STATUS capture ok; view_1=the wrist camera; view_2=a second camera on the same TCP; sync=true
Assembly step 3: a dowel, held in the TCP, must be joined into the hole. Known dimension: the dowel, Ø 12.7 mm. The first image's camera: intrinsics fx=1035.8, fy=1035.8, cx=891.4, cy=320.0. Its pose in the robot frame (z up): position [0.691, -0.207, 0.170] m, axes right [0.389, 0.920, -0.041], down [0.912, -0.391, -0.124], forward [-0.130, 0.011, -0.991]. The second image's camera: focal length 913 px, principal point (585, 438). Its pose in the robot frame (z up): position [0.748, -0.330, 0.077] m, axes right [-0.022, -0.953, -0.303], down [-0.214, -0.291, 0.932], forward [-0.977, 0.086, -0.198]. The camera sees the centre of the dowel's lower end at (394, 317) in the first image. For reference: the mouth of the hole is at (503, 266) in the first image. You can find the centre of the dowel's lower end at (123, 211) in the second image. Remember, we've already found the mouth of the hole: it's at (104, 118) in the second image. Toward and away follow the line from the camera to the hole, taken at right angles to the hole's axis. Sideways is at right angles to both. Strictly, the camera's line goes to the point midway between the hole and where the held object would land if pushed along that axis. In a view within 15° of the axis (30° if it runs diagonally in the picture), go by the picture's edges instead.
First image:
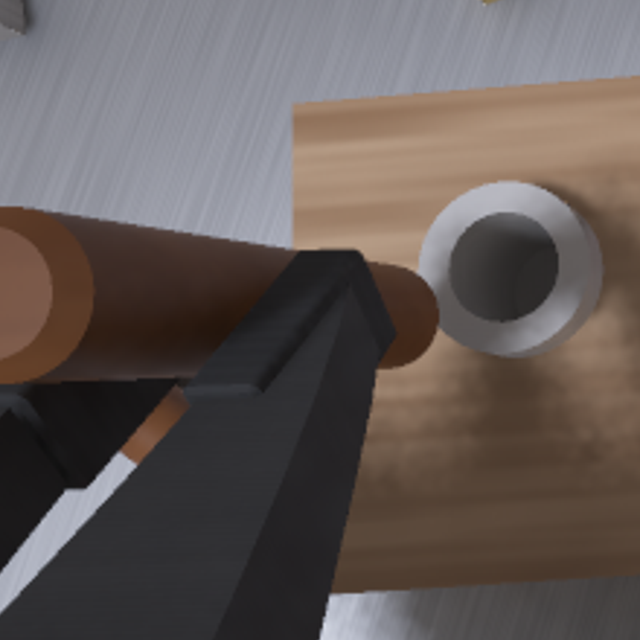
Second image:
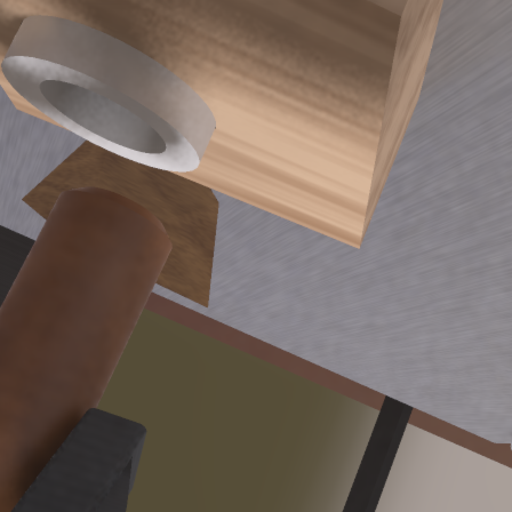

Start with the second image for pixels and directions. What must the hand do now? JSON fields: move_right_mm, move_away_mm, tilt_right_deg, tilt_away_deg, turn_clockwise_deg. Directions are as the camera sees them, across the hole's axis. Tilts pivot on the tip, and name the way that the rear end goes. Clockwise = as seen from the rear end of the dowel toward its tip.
{"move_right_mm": -5.8, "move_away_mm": 10.1, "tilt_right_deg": 2, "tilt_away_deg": 5, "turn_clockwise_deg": 0}
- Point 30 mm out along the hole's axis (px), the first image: (387, 217)
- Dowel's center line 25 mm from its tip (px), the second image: (27, 403)
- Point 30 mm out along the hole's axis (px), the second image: (2, 335)
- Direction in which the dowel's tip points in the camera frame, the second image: [0.27, -0.92, 0.29]
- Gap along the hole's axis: 12 mm
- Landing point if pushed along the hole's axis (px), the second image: (164, 120)
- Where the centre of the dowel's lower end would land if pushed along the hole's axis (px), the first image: (442, 328)

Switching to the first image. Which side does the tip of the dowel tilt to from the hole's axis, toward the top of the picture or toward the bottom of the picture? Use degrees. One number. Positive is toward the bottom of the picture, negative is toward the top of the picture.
-5.2

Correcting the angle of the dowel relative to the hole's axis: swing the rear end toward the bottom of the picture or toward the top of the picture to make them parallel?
Up
